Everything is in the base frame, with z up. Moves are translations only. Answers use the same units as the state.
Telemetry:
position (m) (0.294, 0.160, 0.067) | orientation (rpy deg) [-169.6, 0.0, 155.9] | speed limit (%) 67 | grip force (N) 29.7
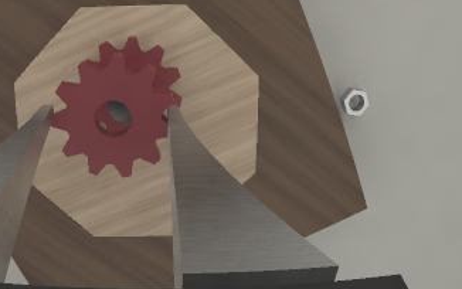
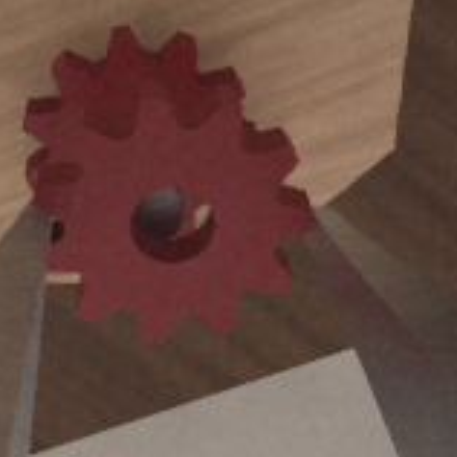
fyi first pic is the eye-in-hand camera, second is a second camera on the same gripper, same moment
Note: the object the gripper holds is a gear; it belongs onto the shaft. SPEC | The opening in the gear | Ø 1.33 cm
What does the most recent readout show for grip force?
29.7 N
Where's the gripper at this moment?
(0.294, 0.160, 0.067)
